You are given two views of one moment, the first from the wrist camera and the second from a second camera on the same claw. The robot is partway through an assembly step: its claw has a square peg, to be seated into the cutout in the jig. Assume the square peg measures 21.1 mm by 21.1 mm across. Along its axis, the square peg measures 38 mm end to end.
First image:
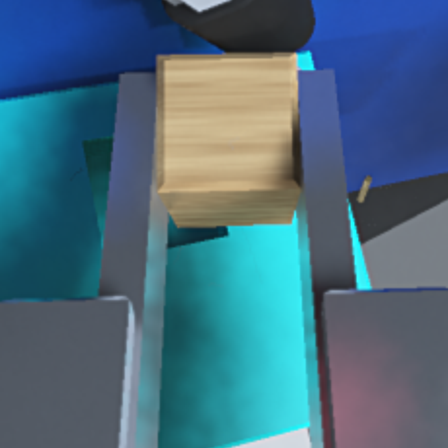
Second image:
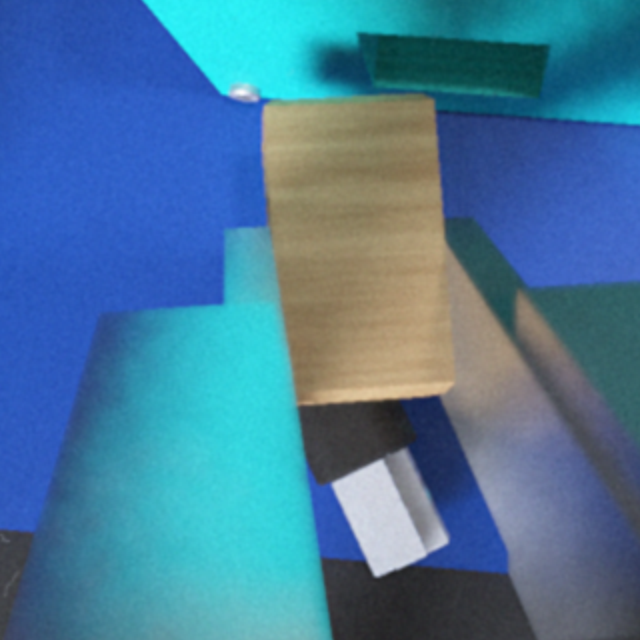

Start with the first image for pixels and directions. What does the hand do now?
Swing the square peg's back end 9.3 degrees right and 2.5 degrees up in the image, pivoting on its tip. Roll it 11.7 degrees counterclockwise, as seen from its back end. Shift the square peg 14 mm left and 2 mm down in the image. Then slide it straight in.
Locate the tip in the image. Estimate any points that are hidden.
(233, 171)
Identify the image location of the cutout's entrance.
(155, 188)
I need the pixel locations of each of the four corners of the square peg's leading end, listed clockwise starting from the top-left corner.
(183, 124), (281, 122), (284, 219), (184, 221)
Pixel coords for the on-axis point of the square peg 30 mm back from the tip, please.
(229, 131)
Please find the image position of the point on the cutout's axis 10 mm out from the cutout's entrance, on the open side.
(158, 176)
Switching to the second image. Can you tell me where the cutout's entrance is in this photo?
(454, 67)
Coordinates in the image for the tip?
(341, 117)
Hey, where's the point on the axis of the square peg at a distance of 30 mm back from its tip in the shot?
(357, 341)
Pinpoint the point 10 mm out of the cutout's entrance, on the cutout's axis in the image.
(447, 141)
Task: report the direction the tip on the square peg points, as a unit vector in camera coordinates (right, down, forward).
[-0.07, -0.99, 0.08]
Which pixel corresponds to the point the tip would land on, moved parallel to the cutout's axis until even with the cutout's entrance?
(347, 57)
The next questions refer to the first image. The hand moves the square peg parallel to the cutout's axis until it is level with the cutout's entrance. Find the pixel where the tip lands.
(228, 181)
